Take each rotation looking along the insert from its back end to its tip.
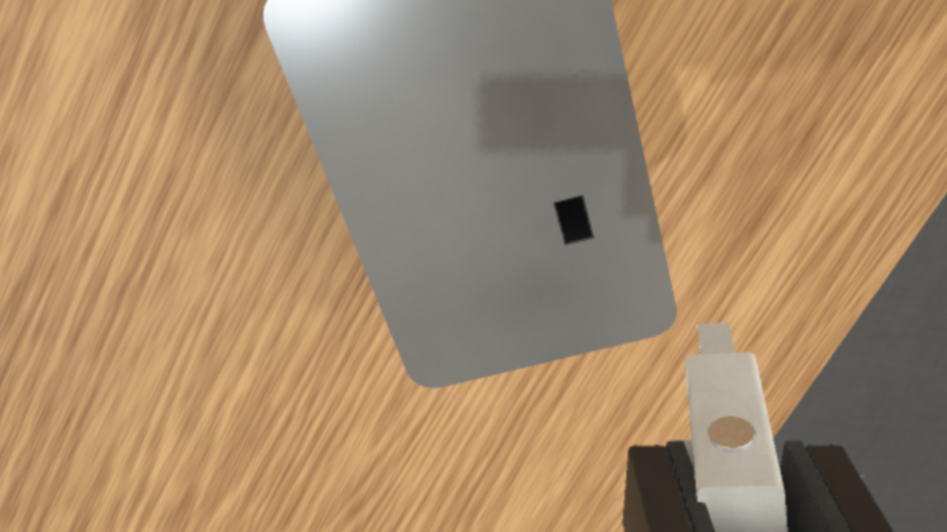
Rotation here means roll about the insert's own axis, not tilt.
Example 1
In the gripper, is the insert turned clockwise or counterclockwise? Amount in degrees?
Counterclockwise, 11 degrees
